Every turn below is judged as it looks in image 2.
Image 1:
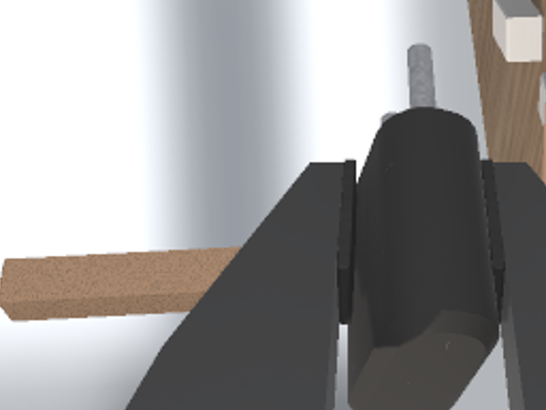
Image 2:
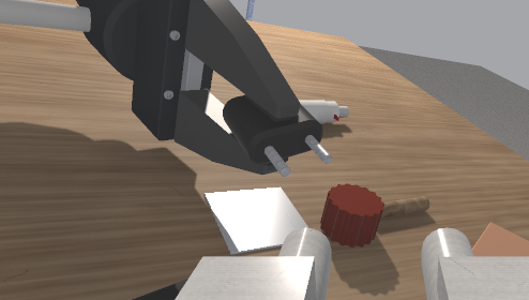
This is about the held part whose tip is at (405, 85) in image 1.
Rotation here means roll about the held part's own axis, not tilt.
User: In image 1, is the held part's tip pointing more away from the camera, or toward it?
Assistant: away

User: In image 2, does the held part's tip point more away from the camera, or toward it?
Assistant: toward

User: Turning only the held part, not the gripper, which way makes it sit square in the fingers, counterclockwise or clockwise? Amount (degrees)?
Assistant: clockwise, 15 degrees
